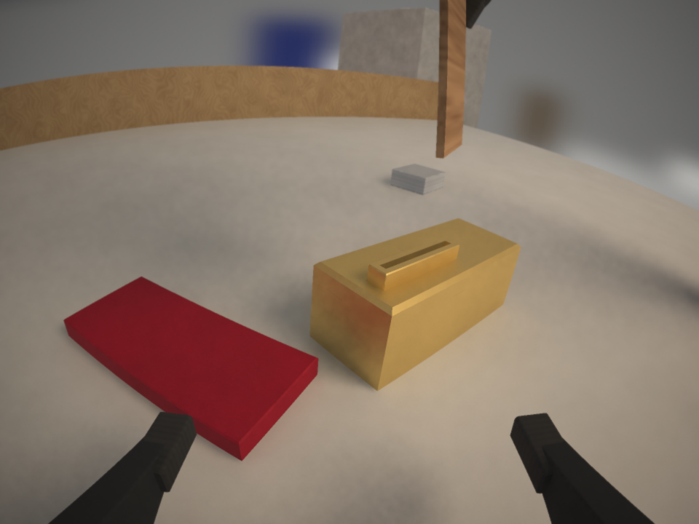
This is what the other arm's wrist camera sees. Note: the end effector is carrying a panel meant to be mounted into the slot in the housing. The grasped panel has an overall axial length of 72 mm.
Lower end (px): [450, 150]
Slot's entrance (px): [418, 253]
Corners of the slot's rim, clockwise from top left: [379, 265], [445, 240], [451, 243], [385, 268]
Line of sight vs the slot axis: 65.4°
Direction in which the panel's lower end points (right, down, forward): [0.00, 0.91, 0.41]
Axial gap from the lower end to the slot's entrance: 39.7 mm
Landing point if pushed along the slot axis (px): [431, 253]
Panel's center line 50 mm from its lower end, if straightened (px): [470, 9]
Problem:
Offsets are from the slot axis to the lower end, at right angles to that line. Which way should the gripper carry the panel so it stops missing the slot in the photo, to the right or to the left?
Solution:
It should carry it to the left.
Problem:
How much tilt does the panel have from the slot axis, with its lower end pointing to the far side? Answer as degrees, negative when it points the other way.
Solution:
-1.8
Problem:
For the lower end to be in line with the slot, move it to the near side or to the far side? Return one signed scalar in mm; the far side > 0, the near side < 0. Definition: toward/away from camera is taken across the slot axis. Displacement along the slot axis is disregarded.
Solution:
-2.7
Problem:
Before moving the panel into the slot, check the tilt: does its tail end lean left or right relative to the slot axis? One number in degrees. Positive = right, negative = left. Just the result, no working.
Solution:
-6.2
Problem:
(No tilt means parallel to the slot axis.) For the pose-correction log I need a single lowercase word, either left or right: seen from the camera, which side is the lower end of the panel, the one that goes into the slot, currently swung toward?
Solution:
right
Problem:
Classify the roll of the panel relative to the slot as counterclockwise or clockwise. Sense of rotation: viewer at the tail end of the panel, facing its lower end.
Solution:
Counterclockwise
